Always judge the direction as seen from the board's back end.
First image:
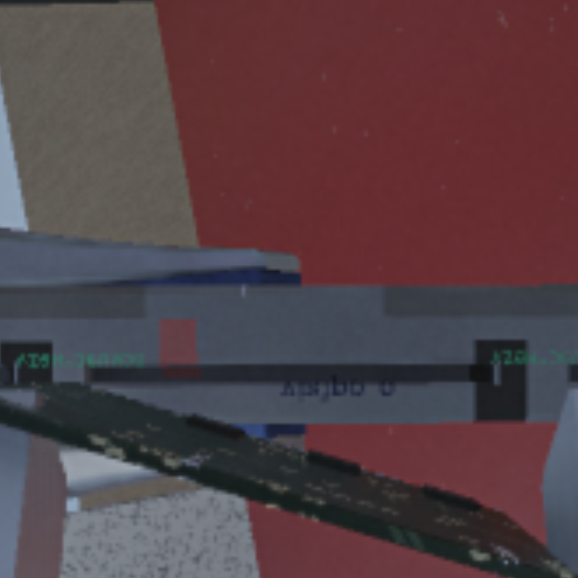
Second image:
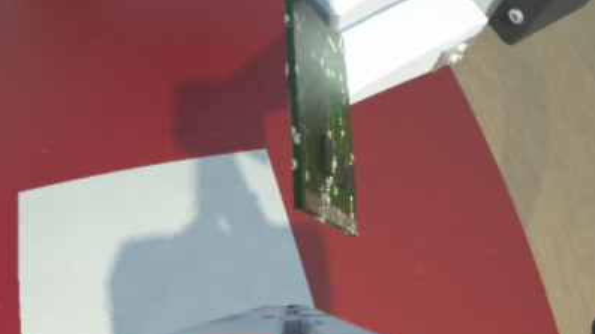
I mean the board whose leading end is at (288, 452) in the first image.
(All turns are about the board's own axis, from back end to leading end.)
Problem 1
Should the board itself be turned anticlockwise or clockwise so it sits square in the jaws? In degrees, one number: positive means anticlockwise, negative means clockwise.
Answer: 17
